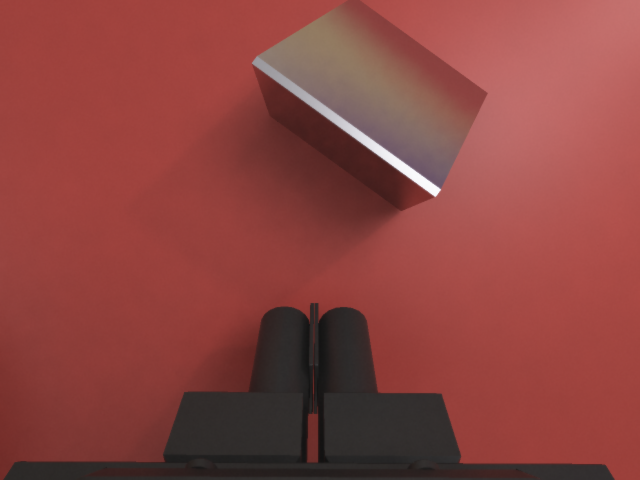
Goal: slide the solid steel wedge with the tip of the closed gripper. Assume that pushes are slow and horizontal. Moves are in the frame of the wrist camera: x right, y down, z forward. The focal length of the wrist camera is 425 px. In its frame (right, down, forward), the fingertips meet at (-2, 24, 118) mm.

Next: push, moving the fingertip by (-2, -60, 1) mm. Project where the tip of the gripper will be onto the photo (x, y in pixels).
(307, 111)

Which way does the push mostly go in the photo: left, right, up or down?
up

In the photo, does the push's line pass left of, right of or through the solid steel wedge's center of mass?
Left of it

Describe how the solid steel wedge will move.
It slides, and turns clockwise by about 15° (seen from above).
